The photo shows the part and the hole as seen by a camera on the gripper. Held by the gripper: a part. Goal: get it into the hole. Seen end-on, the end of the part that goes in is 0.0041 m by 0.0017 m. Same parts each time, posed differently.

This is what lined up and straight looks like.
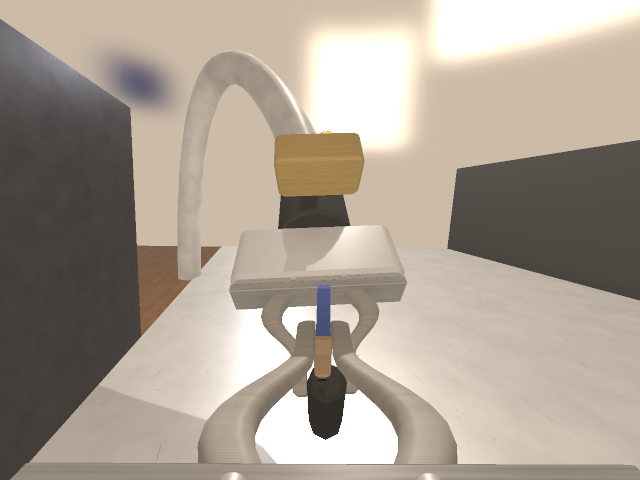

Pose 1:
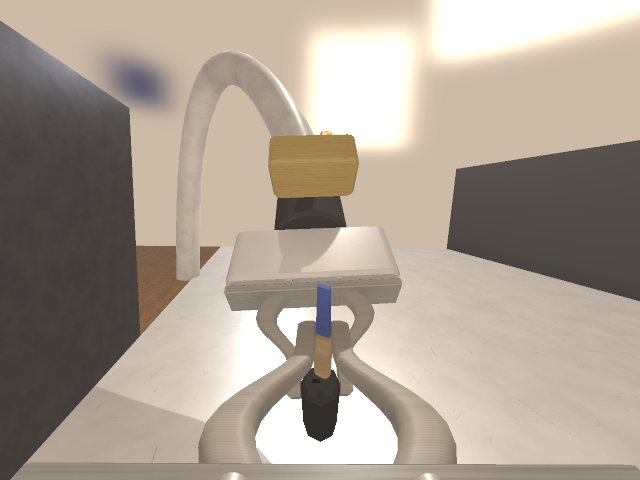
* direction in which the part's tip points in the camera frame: [0.00, 0.83, 0.57]
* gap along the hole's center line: 2.9 mm

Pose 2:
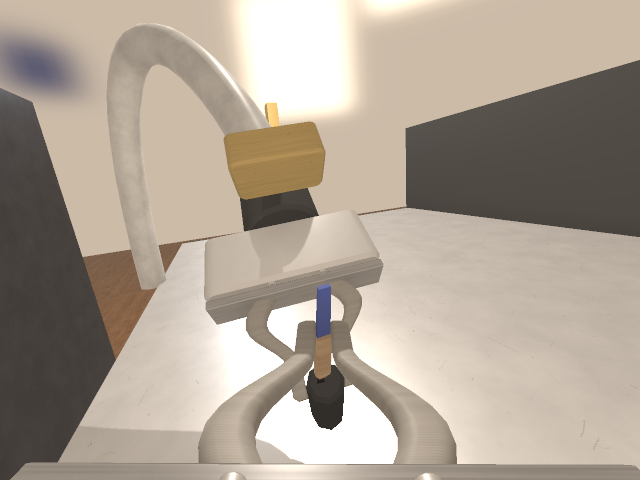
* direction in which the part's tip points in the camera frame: [0.00, 0.83, 0.57]
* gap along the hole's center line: 4.2 mm

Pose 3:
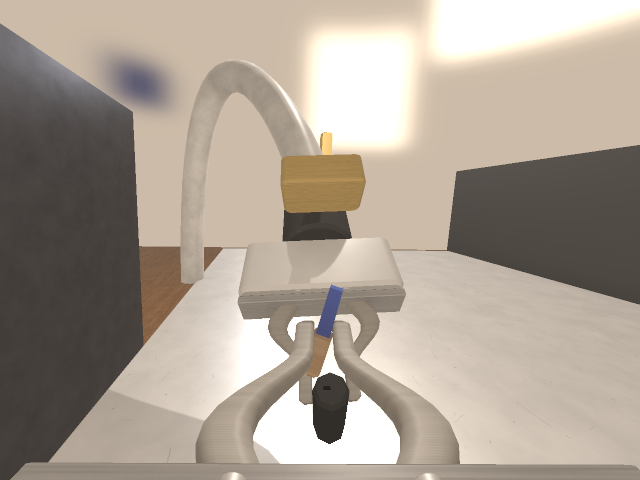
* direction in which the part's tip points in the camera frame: [-0.16, 0.81, 0.57]
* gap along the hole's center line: 16.2 mm

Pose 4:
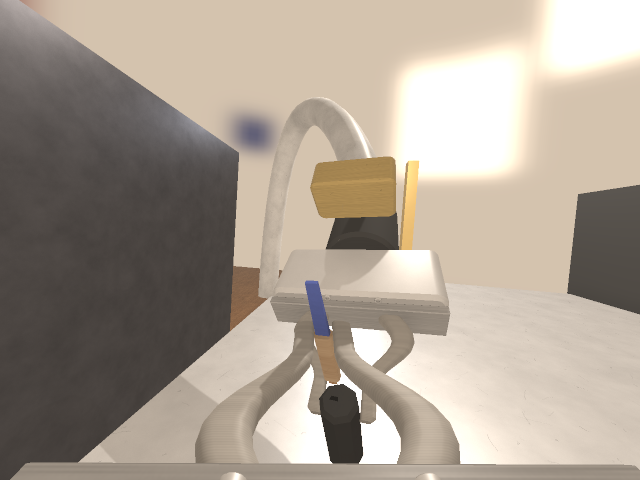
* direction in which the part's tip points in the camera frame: [0.16, 0.86, 0.48]
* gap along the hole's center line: 9.0 mm

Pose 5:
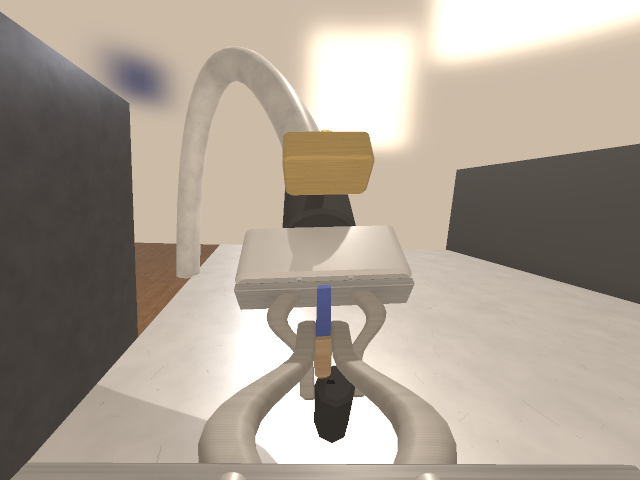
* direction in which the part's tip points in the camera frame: [0.00, 0.83, 0.57]
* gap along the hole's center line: 0.8 mm

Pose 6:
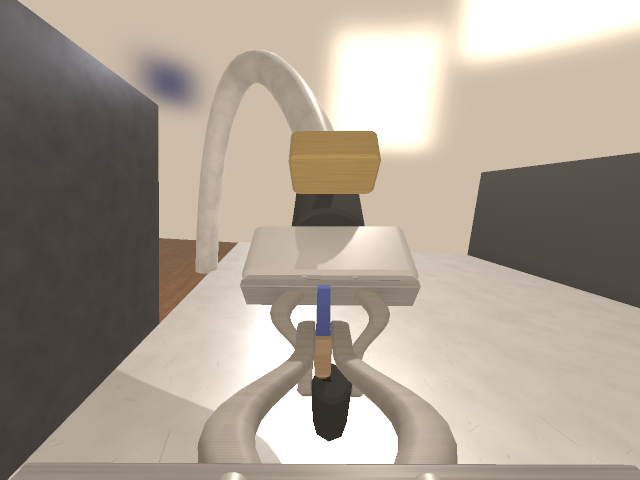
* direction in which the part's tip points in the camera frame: [0.00, 0.83, 0.57]
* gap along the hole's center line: 0.5 mm

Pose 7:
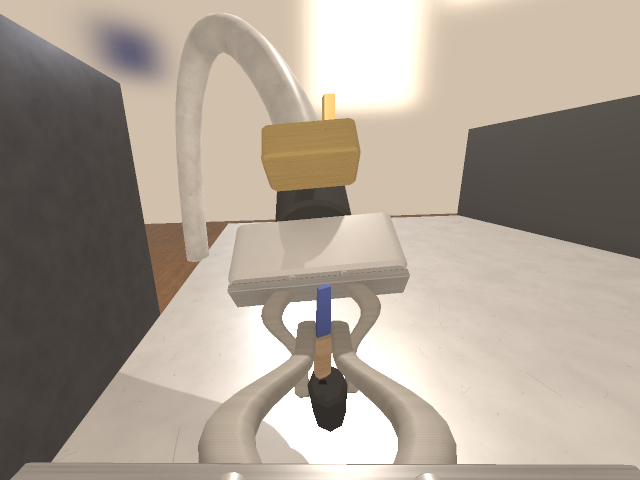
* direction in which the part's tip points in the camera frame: [0.00, 0.83, 0.57]
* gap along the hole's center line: 3.7 mm
